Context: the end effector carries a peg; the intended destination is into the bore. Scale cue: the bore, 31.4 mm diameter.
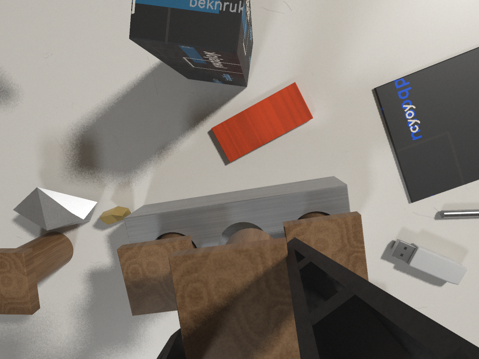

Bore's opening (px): (243, 246)
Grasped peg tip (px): (251, 255)
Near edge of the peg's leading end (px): (254, 228)
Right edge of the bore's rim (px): (269, 249)
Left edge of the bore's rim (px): (218, 244)
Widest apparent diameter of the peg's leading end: 56 px
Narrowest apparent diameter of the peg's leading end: 54 px
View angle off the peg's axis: 18°
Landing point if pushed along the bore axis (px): (252, 231)

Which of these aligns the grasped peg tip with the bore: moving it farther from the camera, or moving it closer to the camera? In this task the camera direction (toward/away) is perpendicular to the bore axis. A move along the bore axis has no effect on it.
Farther

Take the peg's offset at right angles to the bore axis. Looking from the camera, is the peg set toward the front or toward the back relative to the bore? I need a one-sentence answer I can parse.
It is set toward the front.

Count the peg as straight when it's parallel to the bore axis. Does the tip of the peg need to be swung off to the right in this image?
No.

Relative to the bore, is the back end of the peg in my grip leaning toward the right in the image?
No

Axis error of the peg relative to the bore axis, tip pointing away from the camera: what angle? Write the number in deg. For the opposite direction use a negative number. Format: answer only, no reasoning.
5

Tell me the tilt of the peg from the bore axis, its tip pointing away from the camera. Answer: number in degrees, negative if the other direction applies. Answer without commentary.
5

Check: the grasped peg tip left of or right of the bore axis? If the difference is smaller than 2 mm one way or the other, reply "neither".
Right

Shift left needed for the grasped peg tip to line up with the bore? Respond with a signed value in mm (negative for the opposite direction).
4.6
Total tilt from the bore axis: 6°
